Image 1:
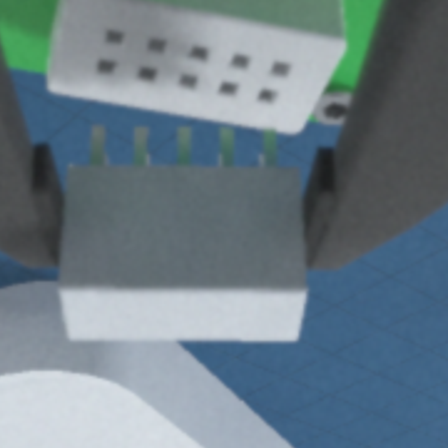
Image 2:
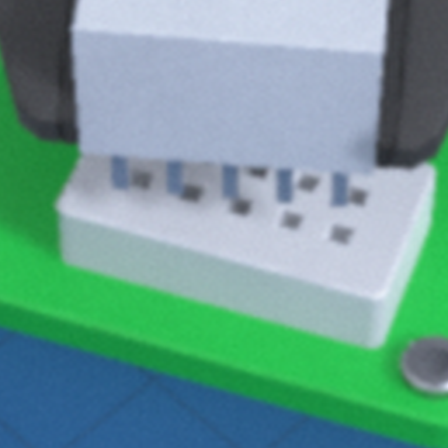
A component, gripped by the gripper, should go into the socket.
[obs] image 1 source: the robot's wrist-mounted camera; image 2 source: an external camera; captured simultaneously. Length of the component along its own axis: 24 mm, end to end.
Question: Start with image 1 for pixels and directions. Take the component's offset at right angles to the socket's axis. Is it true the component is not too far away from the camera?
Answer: No
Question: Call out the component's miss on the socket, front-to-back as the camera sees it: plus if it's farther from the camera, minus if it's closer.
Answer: +4.9 mm
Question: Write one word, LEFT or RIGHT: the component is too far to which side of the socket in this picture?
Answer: LEFT
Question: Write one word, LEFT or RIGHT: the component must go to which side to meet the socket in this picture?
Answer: RIGHT
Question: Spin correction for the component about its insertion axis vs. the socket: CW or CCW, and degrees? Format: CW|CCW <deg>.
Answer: CW 14
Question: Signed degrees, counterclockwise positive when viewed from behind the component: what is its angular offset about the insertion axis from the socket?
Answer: +14
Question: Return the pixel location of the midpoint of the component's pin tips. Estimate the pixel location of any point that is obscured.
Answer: (183, 144)
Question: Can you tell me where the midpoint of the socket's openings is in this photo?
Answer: (193, 68)
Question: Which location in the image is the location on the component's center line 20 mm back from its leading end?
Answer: (182, 285)
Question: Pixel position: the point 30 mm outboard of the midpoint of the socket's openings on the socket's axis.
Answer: (192, 279)
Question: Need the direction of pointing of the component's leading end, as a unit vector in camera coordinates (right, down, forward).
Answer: [0.00, -0.86, 0.51]
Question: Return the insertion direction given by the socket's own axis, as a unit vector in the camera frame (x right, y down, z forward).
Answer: [0.00, -0.86, 0.51]
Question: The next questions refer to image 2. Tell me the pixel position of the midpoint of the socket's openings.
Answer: (248, 185)
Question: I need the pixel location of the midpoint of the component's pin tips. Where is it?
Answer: (233, 171)
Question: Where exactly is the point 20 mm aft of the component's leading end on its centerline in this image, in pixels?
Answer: (233, 24)
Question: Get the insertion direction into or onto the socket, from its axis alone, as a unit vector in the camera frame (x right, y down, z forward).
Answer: [-0.07, 0.62, 0.78]
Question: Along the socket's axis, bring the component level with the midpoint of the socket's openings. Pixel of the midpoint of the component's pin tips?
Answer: (233, 223)
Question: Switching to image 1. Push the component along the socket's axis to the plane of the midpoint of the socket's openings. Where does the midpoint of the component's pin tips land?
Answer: (184, 95)
